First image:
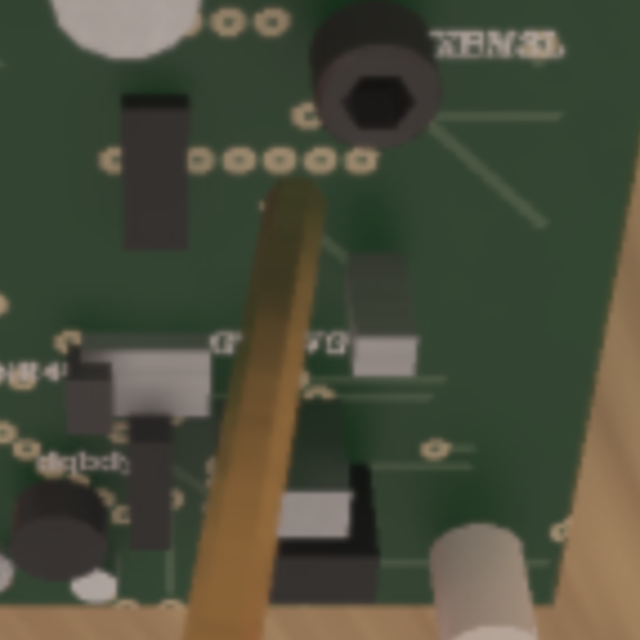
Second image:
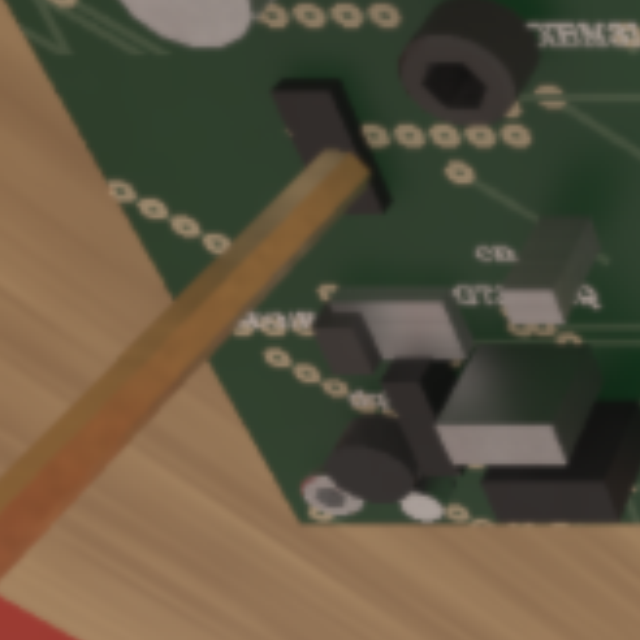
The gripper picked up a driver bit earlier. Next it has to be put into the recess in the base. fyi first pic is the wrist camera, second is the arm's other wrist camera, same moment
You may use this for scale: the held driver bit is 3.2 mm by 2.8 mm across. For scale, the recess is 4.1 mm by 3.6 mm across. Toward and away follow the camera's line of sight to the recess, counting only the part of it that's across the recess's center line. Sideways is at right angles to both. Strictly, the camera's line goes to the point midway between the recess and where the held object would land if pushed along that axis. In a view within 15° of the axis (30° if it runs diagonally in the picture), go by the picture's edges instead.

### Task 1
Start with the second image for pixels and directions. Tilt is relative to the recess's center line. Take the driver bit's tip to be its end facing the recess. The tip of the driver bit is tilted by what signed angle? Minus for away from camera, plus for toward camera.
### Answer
+5.9°
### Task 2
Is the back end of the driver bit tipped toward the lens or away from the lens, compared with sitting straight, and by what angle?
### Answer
Away from the lens, 5.9°
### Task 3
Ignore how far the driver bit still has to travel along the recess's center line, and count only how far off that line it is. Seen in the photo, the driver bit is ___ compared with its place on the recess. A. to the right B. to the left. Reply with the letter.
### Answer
B
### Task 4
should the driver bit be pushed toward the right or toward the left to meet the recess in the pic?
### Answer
toward the right
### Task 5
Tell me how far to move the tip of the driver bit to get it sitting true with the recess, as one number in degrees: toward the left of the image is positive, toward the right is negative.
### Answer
6.4°
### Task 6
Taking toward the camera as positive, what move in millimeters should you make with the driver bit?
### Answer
4.5 mm
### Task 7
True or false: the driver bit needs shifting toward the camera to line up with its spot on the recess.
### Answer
True
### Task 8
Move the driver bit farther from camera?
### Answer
No
